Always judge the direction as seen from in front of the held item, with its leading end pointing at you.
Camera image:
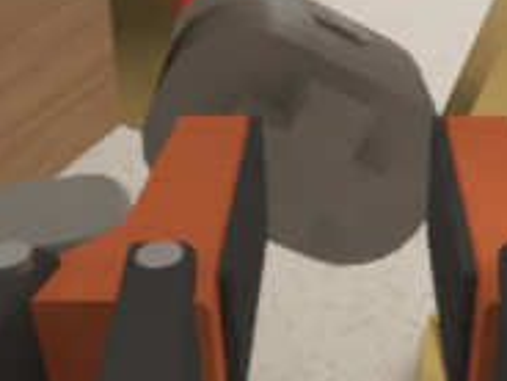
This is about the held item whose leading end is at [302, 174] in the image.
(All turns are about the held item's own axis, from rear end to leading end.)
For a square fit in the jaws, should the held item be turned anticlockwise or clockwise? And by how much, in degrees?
anticlockwise, 9°
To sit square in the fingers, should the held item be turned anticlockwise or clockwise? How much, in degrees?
anticlockwise, 9°
